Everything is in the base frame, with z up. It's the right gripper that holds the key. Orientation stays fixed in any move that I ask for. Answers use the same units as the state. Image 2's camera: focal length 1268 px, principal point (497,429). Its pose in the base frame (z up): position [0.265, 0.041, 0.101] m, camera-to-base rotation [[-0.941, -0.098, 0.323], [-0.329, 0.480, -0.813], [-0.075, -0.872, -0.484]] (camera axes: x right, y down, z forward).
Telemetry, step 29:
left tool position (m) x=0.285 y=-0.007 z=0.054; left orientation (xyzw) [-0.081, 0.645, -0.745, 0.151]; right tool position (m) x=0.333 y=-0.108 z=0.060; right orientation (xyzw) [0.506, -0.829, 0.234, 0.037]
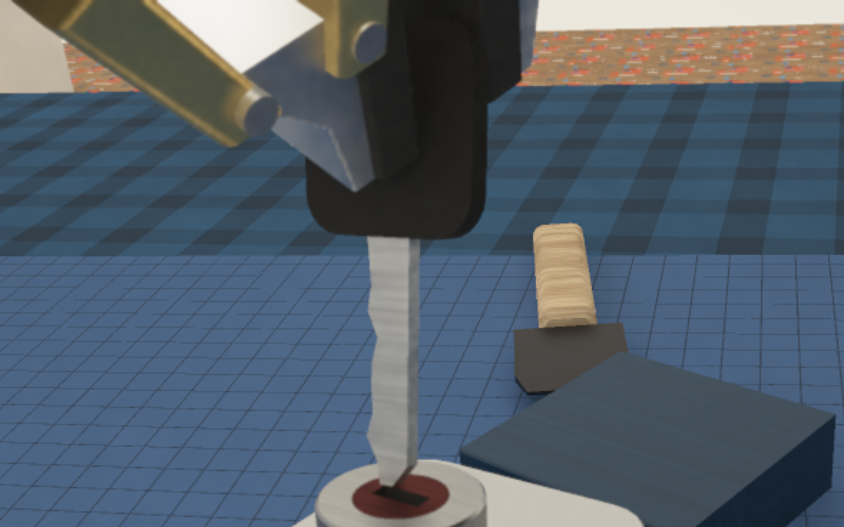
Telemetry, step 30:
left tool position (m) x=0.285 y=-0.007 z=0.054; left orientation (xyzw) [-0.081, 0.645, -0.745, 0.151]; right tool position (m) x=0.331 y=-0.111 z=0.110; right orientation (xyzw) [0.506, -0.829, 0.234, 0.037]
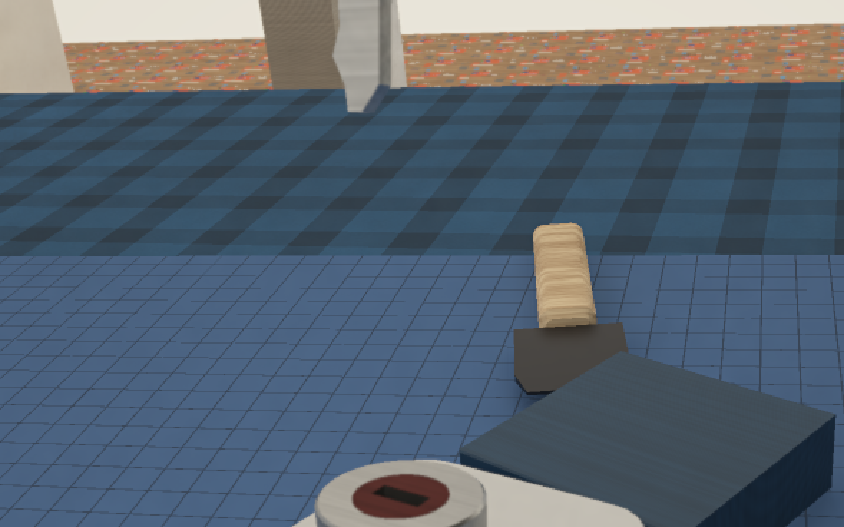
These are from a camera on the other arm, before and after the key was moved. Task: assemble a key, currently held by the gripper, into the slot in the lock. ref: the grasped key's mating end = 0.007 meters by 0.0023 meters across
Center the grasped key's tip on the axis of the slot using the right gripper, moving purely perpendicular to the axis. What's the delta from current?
x=-0.002 y=0.000 z=0.000
